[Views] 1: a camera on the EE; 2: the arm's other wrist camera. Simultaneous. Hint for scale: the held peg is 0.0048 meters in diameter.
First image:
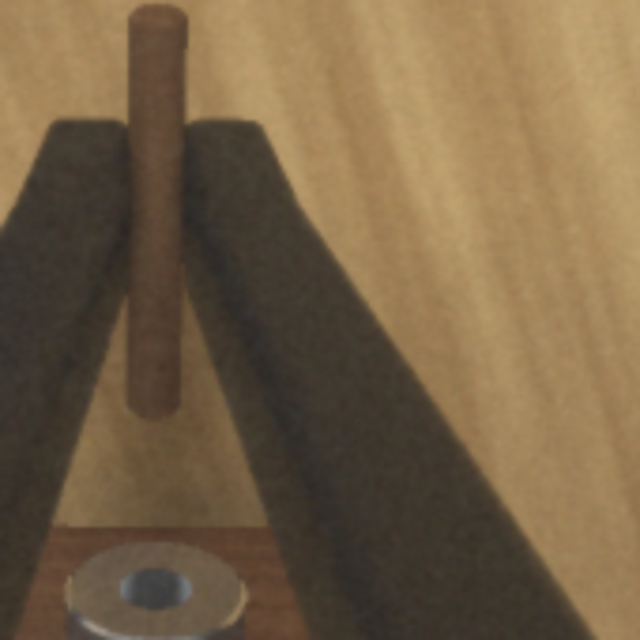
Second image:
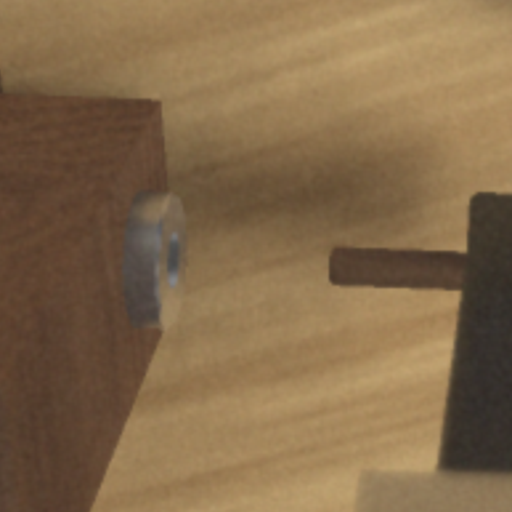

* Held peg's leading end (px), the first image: (153, 408)
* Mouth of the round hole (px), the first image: (155, 588)
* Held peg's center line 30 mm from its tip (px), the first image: (157, 87)
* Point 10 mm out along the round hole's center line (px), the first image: (156, 495)
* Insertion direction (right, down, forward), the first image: [-0.01, 0.91, 0.41]
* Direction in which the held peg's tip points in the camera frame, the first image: [-0.01, 0.91, 0.41]
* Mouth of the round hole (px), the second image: (173, 260)
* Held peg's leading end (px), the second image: (330, 266)
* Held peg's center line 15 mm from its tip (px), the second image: (452, 270)
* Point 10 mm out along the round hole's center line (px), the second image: (255, 263)
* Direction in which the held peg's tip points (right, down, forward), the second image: [-1.00, -0.04, -0.02]
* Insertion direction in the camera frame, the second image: [-1.00, -0.04, -0.02]
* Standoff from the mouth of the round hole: 19.3 mm
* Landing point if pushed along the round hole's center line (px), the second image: (172, 260)
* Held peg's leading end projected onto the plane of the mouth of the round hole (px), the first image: (151, 593)
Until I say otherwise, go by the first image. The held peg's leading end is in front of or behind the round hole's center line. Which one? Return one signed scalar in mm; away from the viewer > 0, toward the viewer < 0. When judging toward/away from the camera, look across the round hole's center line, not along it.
-0.8
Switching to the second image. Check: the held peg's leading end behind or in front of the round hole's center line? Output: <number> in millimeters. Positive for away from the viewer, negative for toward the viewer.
-0.9
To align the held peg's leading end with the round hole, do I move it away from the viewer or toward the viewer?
Away
